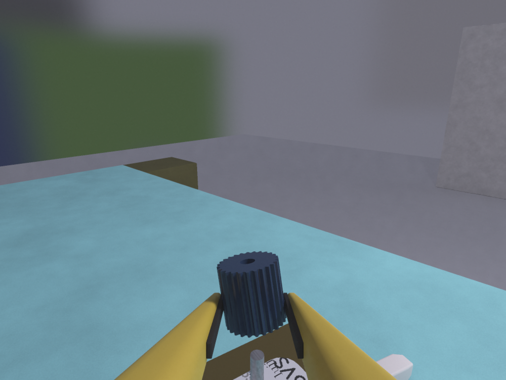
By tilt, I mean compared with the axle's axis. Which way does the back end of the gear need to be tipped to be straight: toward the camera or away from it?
The back end needs to be tipped toward the camera.
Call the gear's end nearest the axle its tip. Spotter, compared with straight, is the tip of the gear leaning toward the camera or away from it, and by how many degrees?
Toward the camera, 11°
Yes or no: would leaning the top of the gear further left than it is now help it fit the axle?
no
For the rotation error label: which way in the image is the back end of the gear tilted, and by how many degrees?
Left, 8°
